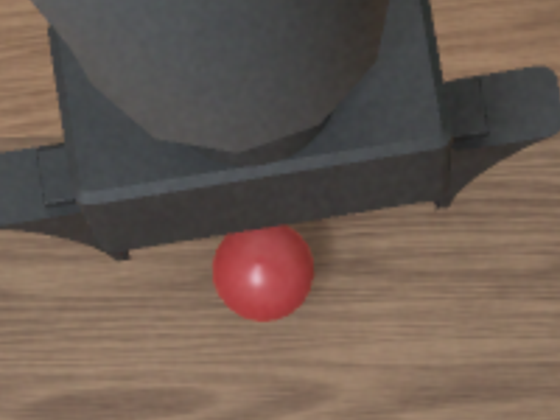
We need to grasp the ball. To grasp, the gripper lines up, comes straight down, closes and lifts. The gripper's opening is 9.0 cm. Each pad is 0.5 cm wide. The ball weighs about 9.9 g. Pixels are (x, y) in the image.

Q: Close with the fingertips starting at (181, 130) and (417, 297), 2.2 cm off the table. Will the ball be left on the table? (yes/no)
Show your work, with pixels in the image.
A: Way in: clear.
Between the pads: nothing. They close 0.3 cm to the side of it.
Answer: yes
